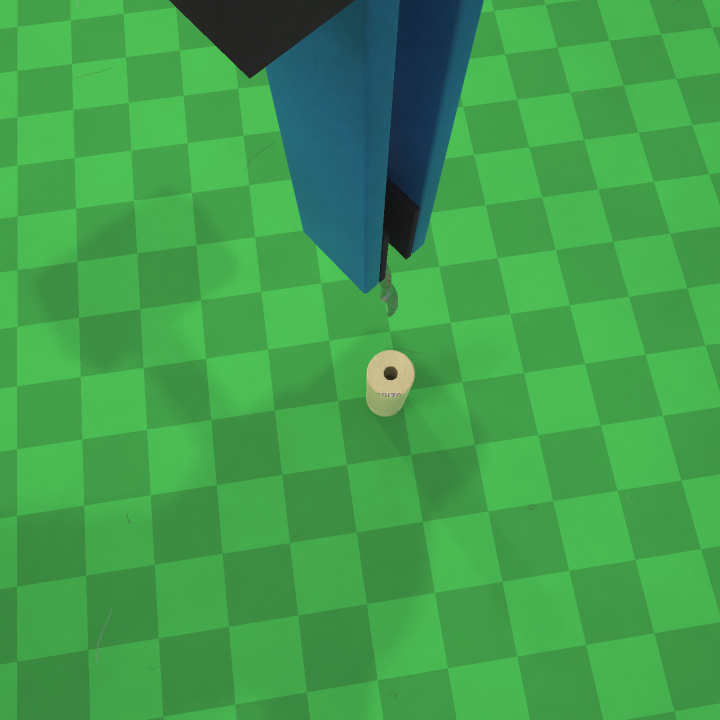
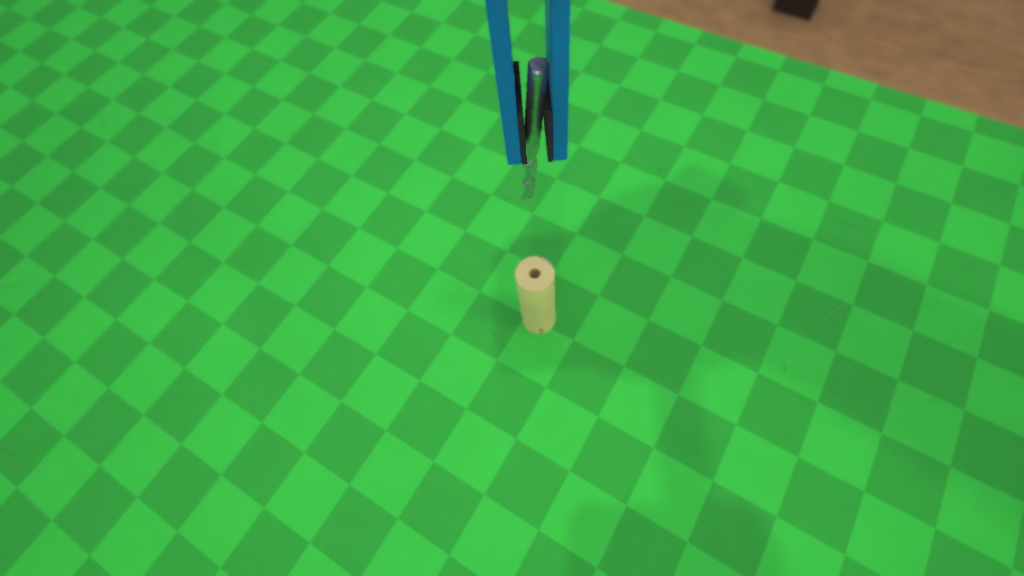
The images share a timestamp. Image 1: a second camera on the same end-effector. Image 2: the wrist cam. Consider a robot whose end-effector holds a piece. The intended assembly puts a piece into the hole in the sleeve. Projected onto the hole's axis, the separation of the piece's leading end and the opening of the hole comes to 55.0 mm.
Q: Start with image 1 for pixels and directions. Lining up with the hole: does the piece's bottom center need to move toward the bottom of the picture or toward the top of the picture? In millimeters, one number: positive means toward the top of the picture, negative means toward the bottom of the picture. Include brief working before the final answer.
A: Bottom at [392, 309], hole at [390, 373]
Gap along the axis ≈ 55.0 mm
Pushed straight in, it lands at [383, 365]
Its miss has a component of 7.7 px toward the top of the picture
Scale that way ≈ 3.05 px/mm
Offset = 7.7 / 3.05 = 2.5 mm
Final answer: -2.5
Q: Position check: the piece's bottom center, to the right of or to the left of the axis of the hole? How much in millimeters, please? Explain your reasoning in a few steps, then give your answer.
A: Bottom at [392, 309], hole at [390, 373]
Gap along the axis ≈ 55.0 mm
Pushed straight in, it lands at [383, 365]
Its miss has a component of 7.2 px to the left
Scale that way ≈ 3.13 px/mm
Offset = 7.2 / 3.13 = 2.3 mm
Final answer: left, 2.3 mm
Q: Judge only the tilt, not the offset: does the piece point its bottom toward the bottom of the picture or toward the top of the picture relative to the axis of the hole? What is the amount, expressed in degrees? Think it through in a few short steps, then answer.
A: Bottom at [392, 309]
10 mm back along its center line: [386, 290]
If it were straight, that would be at [395, 293]
The difference has a component of 3.5 px toward the top of the picture
At about 4.63 px/mm, that's 3.5 / 4.63 = 0.8 mm
Its back end leans asin(0.8 / 10) = 5° that way, so its bottom points toward the bottom of the picture
Final answer: down, 5 deg
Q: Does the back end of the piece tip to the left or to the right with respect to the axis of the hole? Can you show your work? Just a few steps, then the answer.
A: Bottom at [392, 309]
10 mm back along its center line: [386, 290]
If it were straight, that would be at [395, 293]
The difference has a component of 9.0 px to the left
At about 4.91 px/mm, that's 9.0 / 4.91 = 1.8 mm
Its back end leans asin(1.8 / 10) = 10° that way, so its bottom points to the right
Final answer: left
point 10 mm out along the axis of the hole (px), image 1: [392, 366]
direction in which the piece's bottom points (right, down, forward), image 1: [0.18, 0.31, 0.93]
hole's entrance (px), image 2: [534, 273]
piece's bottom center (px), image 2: [527, 196]
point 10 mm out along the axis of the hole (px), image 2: [533, 260]
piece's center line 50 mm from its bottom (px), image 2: [536, 85]
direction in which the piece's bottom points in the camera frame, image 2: [-0.02, 0.28, 0.96]
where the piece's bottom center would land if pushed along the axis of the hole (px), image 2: [535, 280]
